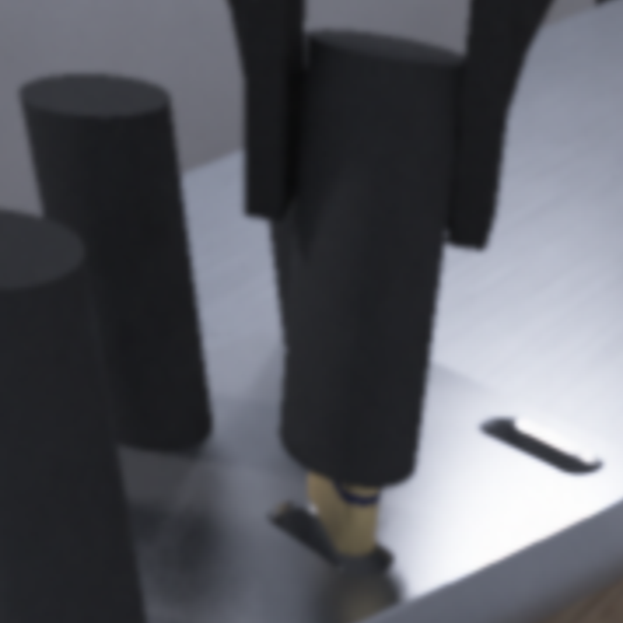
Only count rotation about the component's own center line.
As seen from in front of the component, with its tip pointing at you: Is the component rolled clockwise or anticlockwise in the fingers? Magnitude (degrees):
clockwise, 23.5 degrees
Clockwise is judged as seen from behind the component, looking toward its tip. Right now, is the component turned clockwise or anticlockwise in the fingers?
anticlockwise
